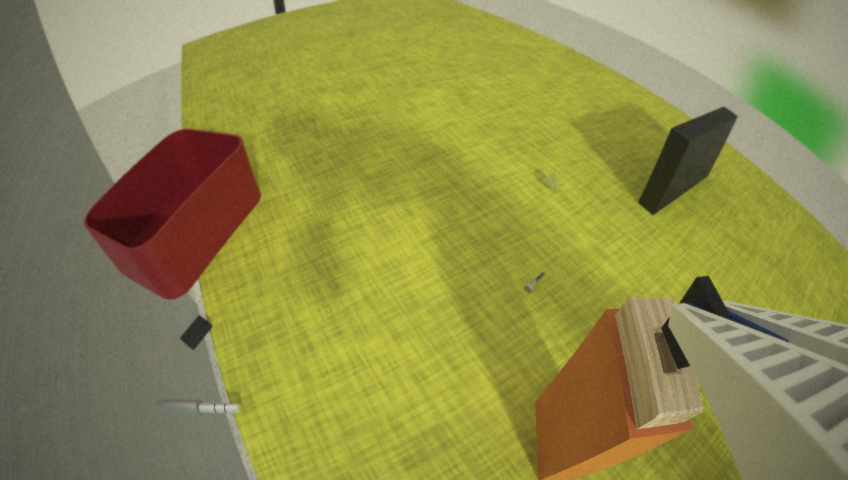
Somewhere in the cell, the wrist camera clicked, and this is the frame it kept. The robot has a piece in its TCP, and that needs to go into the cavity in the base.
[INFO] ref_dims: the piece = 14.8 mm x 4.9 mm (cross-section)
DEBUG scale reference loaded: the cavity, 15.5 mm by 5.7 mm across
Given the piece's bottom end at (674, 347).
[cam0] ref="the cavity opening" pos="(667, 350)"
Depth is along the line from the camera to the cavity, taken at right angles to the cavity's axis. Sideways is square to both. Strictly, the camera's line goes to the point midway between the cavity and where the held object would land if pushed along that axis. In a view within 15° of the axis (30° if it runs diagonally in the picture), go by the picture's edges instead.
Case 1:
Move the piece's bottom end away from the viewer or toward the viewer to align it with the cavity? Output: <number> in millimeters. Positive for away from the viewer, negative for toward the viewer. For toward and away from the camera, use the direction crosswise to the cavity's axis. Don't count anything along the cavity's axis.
9.7

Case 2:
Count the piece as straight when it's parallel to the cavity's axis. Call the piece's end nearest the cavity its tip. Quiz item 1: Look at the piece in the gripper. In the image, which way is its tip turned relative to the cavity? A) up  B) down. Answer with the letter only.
B

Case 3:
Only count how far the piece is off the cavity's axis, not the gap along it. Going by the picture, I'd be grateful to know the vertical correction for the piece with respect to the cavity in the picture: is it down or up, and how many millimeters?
Up, 1.0 mm

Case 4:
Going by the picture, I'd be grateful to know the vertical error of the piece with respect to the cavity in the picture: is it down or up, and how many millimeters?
Down, 1.0 mm

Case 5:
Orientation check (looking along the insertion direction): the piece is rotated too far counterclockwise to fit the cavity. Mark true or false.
True
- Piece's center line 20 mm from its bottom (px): (706, 307)
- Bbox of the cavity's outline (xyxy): [655, 330, 678, 371]
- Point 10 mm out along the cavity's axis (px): (682, 335)
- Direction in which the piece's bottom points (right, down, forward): [0.03, 0.71, 0.70]
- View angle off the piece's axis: 43°
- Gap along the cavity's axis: 14.1 mm
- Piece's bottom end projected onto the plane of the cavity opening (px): (652, 367)
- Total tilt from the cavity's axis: 5°
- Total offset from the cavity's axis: 9.7 mm
